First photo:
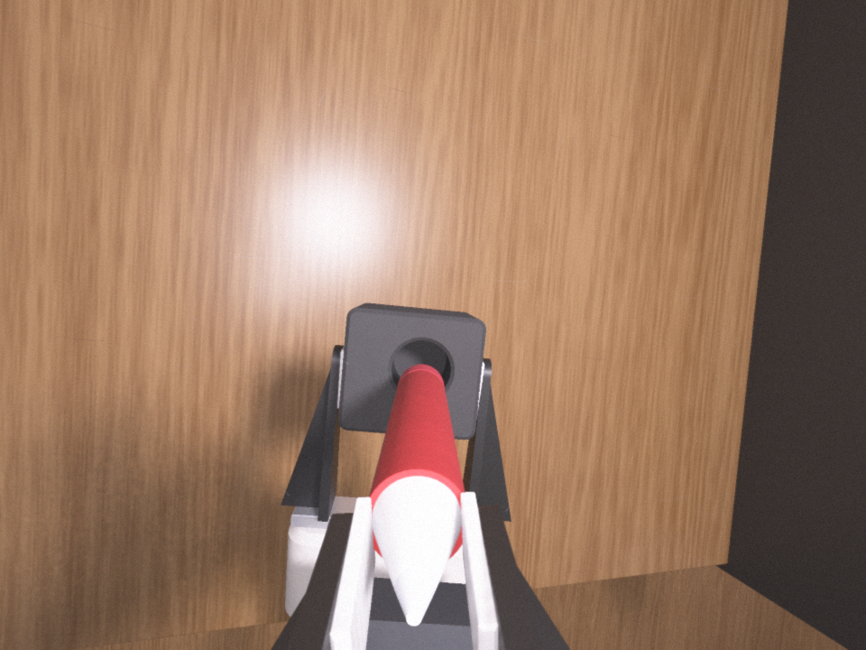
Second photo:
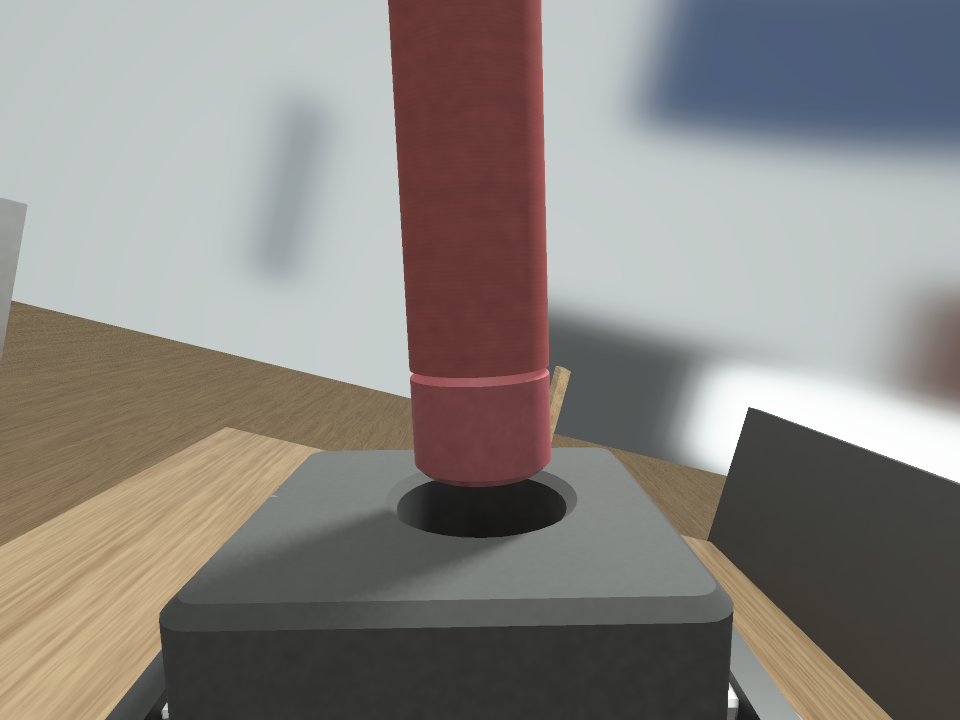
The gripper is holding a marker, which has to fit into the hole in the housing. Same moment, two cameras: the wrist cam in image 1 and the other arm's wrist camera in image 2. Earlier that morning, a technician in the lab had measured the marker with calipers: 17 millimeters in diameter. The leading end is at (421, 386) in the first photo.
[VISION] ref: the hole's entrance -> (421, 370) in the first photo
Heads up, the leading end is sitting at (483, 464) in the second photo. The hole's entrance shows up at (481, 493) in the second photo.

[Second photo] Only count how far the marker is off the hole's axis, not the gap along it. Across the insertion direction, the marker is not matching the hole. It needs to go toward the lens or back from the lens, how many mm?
Back from the lens, 5 mm.
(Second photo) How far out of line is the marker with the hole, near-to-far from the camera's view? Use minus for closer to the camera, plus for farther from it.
-5 mm
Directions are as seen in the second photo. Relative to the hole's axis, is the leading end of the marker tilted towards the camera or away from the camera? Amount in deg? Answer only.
0°
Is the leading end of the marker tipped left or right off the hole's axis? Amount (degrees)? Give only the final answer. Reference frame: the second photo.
2° right
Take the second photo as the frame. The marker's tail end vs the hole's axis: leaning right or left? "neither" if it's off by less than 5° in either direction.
neither
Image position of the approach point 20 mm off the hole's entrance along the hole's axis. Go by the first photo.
(422, 381)
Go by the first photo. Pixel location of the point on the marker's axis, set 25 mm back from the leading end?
(420, 402)
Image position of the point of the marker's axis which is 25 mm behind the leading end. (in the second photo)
(475, 262)
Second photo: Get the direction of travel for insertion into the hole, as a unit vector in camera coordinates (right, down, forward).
[0.01, 0.99, 0.14]
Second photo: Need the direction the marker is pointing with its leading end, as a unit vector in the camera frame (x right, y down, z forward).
[0.04, 0.99, 0.14]
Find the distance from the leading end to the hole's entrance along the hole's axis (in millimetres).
6
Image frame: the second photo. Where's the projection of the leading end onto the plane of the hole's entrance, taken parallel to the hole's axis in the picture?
(483, 508)
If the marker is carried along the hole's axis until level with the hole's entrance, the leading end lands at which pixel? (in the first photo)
(420, 383)
